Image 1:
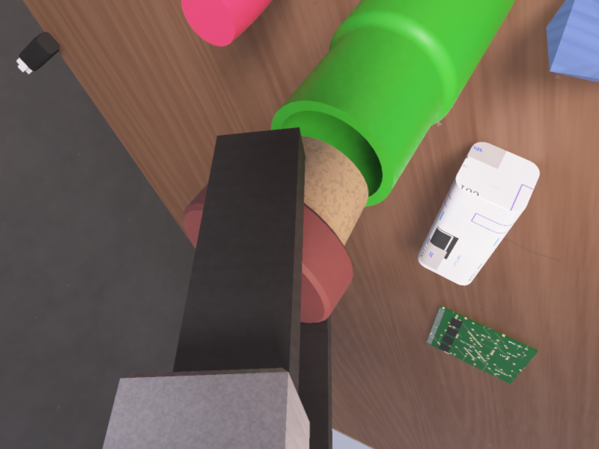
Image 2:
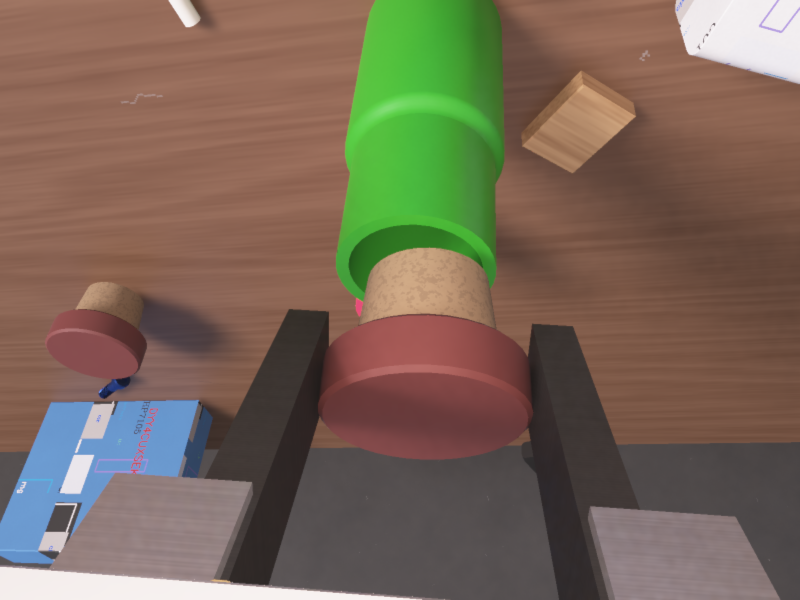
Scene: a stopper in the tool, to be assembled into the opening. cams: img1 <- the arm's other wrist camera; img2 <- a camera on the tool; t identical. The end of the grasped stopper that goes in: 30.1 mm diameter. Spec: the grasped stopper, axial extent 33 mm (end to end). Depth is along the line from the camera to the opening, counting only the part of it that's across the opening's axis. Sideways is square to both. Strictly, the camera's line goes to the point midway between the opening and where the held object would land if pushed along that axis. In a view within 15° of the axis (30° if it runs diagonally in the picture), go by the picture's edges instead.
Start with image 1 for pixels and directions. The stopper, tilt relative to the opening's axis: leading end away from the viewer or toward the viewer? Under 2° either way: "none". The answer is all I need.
toward
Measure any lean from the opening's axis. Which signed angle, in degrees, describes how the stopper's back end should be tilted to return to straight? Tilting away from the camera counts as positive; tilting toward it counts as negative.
-3°
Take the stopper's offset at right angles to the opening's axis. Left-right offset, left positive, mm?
-1 mm
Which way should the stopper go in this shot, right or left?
It should go left.
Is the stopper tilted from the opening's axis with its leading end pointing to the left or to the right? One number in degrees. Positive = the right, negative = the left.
1
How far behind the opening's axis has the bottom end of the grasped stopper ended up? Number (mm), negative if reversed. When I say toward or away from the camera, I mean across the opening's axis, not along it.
3
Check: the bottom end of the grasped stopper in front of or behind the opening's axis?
behind
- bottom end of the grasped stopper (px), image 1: (323,175)
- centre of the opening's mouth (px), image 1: (329,157)
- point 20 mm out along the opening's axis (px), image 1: (290,211)
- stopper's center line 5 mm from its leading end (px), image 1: (313,188)
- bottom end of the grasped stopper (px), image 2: (428,285)
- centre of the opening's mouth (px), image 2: (415,270)
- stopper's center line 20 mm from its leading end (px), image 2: (426,364)
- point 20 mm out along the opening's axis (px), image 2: (409,345)
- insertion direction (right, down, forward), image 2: [0.07, -0.80, 0.60]
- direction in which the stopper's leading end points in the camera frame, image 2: [0.04, -0.83, 0.56]
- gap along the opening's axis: 4 mm
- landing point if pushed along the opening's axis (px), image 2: (429,272)
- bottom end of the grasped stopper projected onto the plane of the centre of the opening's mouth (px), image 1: (330,166)
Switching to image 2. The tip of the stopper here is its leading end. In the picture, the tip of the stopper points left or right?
left
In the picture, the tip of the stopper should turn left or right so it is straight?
right
